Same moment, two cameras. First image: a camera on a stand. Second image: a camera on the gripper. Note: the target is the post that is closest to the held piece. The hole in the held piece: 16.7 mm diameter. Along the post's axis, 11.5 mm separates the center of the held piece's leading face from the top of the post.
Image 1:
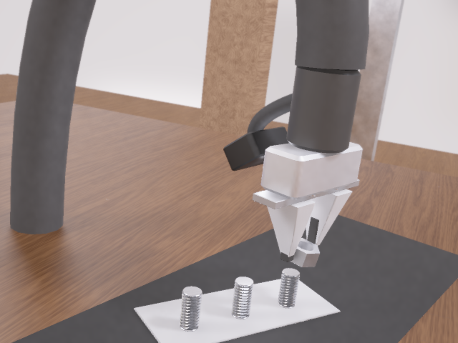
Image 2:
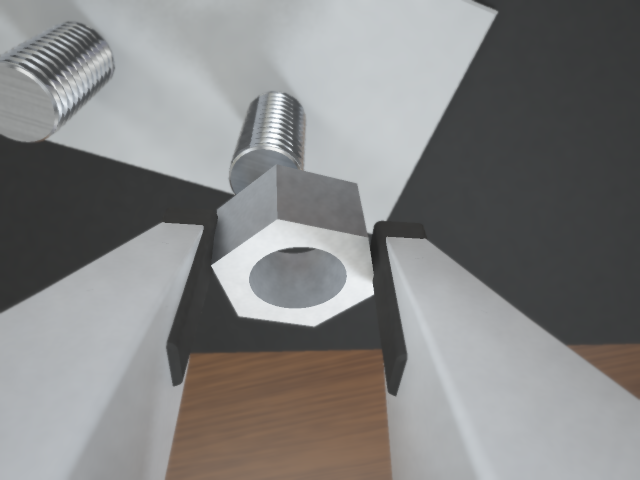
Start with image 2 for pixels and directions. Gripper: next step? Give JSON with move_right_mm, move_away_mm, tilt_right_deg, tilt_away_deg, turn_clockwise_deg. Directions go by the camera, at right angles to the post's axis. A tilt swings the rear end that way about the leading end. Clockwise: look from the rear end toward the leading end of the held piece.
{"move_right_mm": -6.7, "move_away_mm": -1.8, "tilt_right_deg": -5, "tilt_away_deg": -8, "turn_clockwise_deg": 0}
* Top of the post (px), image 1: (291, 271)
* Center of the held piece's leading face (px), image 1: (299, 259)
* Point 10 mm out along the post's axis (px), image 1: (292, 261)
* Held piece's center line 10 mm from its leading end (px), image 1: (303, 249)
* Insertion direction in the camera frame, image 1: [-0.11, 0.95, 0.28]
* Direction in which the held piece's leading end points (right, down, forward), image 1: [-0.27, 0.91, 0.32]
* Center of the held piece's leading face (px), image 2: (295, 224)
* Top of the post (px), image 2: (265, 181)
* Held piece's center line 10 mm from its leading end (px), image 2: (297, 263)
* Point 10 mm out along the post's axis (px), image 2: (261, 207)
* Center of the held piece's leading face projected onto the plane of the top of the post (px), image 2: (297, 192)
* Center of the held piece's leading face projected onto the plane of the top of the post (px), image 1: (297, 271)
